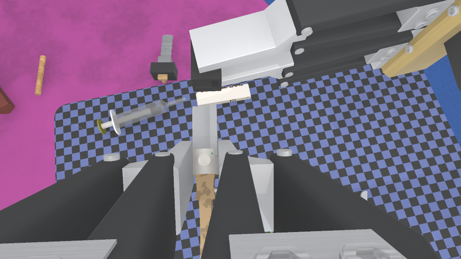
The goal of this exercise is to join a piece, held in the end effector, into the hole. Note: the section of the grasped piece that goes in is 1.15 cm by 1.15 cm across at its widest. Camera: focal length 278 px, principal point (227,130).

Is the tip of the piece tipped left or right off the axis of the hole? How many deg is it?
0°
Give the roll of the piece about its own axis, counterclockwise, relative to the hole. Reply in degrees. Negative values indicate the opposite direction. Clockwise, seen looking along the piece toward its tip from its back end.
2
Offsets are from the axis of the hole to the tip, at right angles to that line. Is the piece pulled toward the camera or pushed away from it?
pulled
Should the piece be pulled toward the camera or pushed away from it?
pushed
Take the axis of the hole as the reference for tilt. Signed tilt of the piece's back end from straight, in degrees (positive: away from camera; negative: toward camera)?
+3°
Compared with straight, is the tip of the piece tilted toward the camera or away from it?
The tip is tilted 3° toward the camera.
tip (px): (204,107)
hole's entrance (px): (206,85)
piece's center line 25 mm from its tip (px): (205,158)
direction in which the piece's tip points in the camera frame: [-0.03, -0.98, 0.20]
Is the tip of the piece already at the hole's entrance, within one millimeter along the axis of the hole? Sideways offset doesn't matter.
no
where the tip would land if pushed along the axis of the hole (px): (204,82)
